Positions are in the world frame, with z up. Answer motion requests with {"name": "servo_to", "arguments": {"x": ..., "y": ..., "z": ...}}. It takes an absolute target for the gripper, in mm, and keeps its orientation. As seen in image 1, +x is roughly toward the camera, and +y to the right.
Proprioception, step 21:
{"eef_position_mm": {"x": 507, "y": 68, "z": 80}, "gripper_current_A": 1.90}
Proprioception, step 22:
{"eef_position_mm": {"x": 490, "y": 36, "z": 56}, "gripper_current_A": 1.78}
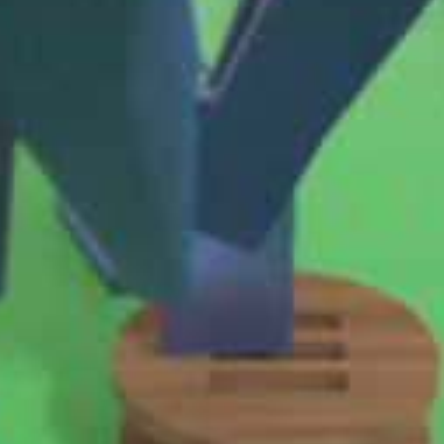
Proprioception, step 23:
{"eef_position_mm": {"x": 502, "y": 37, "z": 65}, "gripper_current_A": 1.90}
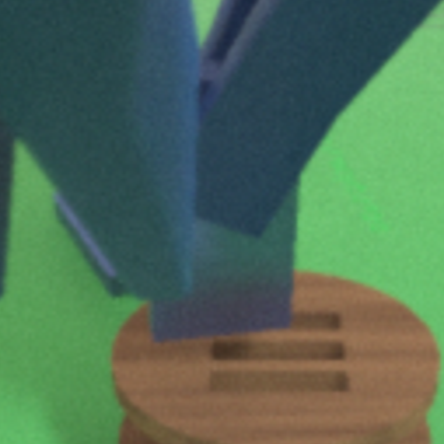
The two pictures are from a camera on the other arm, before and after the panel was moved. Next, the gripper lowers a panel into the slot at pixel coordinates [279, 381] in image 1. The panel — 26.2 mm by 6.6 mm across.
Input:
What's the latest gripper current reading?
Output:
1.90 A

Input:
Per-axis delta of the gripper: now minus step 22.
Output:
{"x": 12, "y": 1, "z": 9}

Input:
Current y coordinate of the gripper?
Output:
37 mm

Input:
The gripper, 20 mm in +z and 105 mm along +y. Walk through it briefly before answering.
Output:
Now at {"x": 502, "y": 37, "z": 65}
Move by {"x": 0, "y": 105, "z": 20}
x: 502 + 0 = 502
y: 37 + 105 = 142
z: 65 + 20 = 85
=> {"name": "servo_to", "arguments": {"x": 502, "y": 142, "z": 85}}
